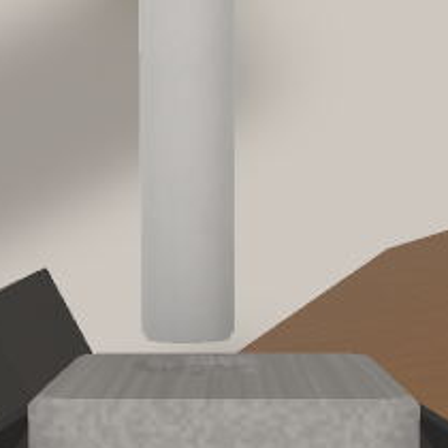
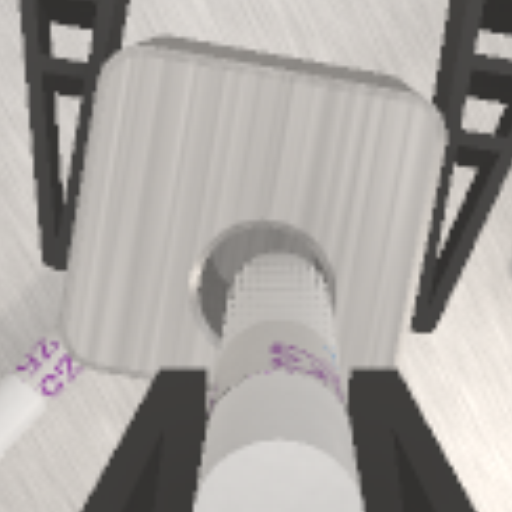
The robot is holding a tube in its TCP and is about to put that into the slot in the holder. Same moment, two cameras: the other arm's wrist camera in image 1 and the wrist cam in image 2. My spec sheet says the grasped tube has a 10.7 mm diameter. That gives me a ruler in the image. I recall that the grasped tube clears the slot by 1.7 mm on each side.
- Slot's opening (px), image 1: (203, 365)
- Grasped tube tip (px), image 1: (187, 338)
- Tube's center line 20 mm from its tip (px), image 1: (187, 162)
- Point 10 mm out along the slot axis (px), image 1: (203, 278)
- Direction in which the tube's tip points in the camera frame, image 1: [0.00, 1.00, 0.09]
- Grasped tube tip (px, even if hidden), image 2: (278, 300)
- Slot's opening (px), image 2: (262, 292)
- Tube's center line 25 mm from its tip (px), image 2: (278, 343)
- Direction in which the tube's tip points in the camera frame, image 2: [0.00, -0.18, 0.98]
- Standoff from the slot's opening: 3.1 mm
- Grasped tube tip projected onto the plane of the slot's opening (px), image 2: (278, 295)
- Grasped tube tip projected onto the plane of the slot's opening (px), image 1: (188, 364)
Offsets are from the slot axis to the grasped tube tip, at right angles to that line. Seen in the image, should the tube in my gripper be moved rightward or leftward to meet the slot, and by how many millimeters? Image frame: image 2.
Leftward, 1.7 mm
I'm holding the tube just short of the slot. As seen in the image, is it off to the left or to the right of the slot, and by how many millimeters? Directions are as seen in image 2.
To the right, 1.7 mm
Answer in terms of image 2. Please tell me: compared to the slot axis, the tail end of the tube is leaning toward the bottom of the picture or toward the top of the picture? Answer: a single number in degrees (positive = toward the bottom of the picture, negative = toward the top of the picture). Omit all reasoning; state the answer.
0.0
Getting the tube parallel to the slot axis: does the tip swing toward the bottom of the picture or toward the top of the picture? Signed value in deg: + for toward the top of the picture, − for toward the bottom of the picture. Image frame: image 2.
0.0
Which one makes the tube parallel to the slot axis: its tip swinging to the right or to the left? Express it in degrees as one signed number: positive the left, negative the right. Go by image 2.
0.0
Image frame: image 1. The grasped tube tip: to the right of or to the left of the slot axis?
Left
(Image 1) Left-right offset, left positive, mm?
1.8 mm
